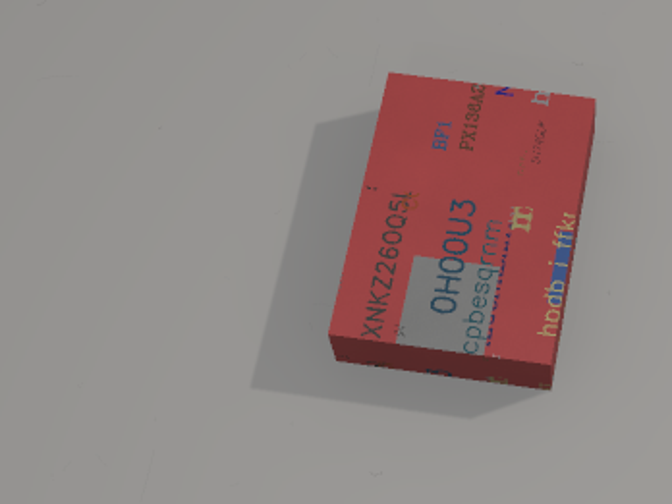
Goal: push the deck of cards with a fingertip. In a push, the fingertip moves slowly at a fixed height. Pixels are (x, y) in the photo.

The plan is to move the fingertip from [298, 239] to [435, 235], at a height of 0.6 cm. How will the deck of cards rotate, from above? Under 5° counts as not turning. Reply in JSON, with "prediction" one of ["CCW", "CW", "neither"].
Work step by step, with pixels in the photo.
In the photo, it goes mostly right.
The center of mass is at [468, 227]. Projected to the push's height, it's at [468, 233].
The push's line passes through the center of mass.
Pushing right, through the center of mass, slides it with almost no turn.
Answer: {"prediction": "neither"}
